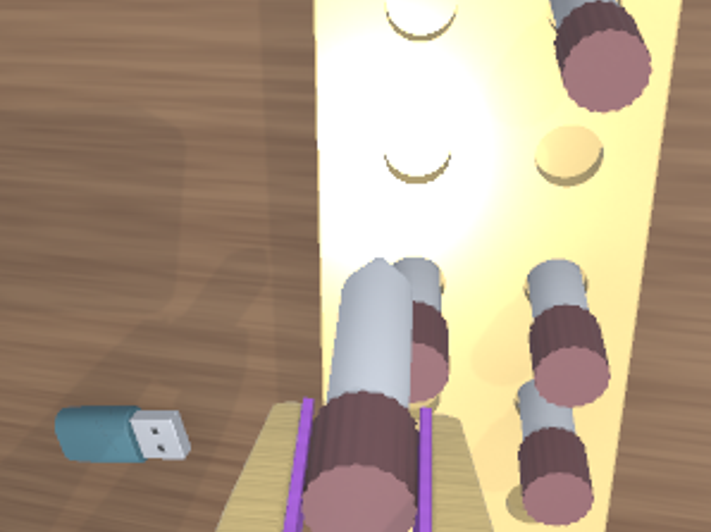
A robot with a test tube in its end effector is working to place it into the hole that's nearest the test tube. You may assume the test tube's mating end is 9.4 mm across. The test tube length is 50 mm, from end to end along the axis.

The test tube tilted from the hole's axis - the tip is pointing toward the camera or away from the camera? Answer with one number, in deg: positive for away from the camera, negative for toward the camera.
0

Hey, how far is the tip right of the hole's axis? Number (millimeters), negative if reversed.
-4.9

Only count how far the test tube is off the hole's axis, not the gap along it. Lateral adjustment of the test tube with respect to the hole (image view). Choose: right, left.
Right

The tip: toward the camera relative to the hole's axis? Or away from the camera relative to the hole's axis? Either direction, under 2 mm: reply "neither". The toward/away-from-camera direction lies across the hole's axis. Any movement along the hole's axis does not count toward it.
toward

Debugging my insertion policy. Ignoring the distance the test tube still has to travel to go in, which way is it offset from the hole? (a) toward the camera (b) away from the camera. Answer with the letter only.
a
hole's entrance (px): (417, 154)
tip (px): (379, 264)
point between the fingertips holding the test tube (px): (364, 435)
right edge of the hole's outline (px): (450, 155)
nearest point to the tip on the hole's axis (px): (414, 281)
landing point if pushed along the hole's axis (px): (388, 140)
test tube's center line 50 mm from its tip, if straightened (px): (361, 509)
